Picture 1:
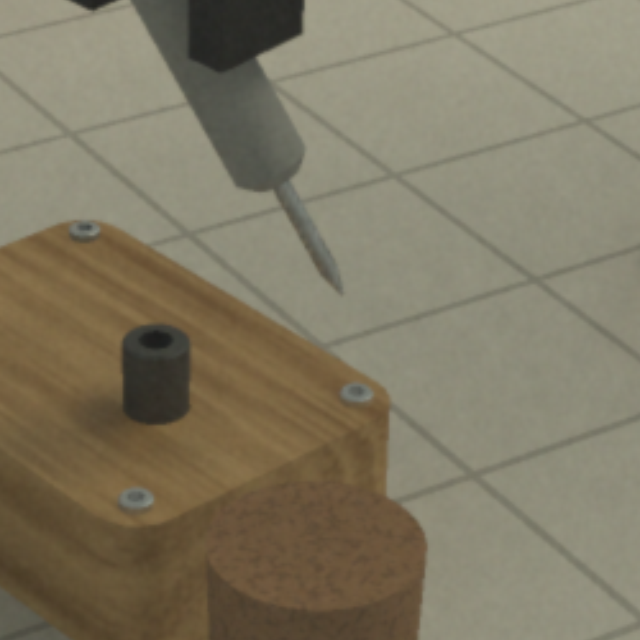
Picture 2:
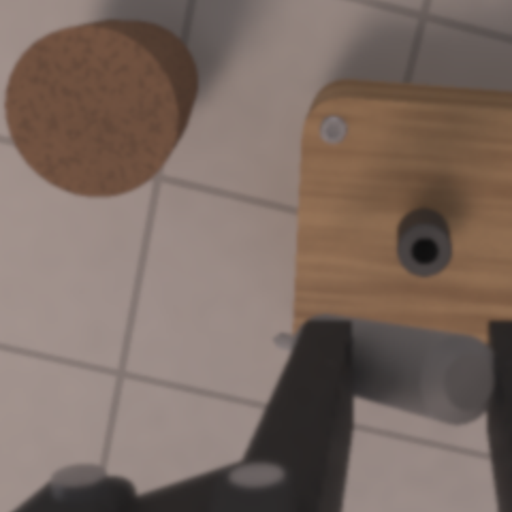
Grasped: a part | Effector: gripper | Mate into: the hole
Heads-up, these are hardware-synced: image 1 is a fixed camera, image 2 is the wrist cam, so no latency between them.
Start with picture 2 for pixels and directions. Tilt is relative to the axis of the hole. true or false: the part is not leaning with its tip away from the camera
false
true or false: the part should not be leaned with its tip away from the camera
true
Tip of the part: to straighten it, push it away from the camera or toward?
Toward
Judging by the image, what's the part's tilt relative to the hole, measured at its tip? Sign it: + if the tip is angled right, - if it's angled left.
-25°
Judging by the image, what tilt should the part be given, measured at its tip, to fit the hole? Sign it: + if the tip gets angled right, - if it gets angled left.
25°
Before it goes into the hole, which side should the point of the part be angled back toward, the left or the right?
It should be angled back toward the right.
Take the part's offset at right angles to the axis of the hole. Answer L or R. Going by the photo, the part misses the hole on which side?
L
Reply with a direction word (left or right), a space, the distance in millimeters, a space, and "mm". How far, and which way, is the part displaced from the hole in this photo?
left 23.5 mm
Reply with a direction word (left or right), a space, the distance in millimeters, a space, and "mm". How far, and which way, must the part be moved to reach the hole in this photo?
right 23.5 mm
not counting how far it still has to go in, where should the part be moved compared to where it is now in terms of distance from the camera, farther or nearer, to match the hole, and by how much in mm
nearer, 13.6 mm
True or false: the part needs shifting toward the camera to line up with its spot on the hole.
True
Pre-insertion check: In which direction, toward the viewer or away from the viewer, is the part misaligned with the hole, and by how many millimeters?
Away from the viewer, 13.6 mm
